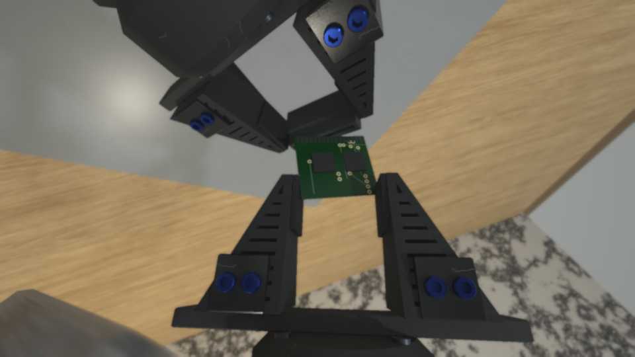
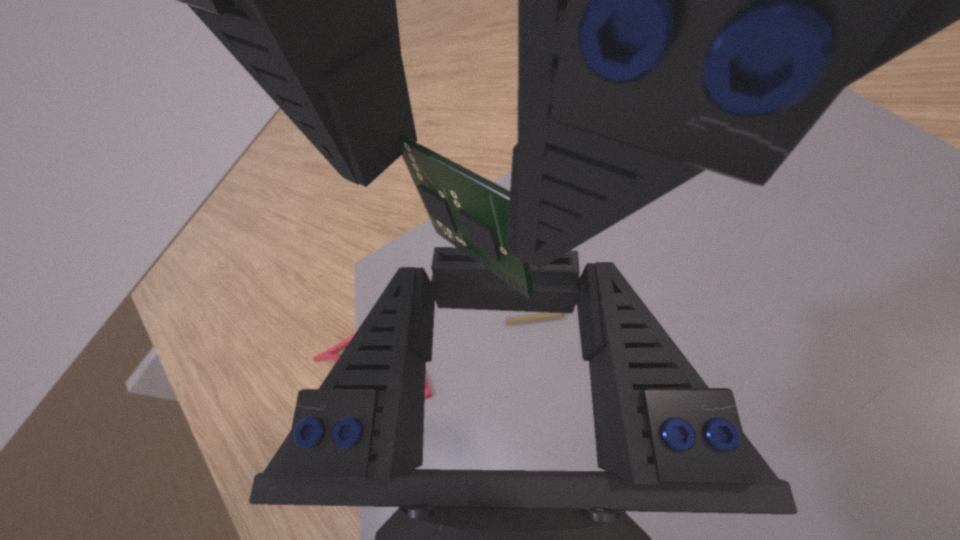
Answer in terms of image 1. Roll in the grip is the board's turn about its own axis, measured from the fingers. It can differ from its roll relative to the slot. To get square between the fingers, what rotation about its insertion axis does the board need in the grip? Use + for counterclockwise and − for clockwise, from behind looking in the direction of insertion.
14°

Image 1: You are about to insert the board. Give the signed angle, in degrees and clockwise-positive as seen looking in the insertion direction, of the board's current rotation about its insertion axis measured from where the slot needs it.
+41°

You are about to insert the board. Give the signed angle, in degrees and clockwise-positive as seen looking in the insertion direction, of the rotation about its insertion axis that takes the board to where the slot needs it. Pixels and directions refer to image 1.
-41°

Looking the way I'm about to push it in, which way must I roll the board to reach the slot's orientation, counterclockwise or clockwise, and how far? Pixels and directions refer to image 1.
Counterclockwise, 41°.

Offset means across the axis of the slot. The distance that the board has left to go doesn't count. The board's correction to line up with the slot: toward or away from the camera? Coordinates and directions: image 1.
Away

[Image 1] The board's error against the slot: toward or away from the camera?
Toward

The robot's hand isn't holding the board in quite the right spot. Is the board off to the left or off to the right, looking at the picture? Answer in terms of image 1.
It's off to the right.

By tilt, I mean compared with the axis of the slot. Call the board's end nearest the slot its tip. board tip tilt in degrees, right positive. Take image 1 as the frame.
-9

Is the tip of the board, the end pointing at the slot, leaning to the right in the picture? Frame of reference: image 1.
No
